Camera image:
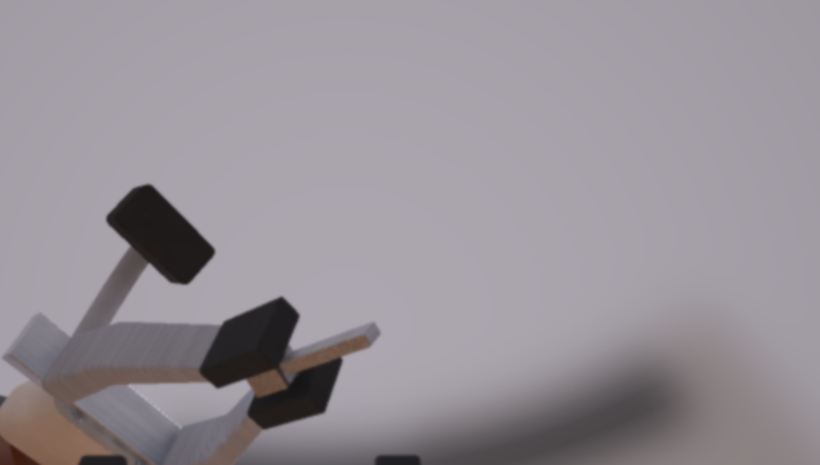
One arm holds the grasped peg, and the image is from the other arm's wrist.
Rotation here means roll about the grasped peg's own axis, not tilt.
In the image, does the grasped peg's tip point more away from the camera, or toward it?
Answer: Toward
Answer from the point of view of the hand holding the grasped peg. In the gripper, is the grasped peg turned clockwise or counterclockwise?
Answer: Counterclockwise
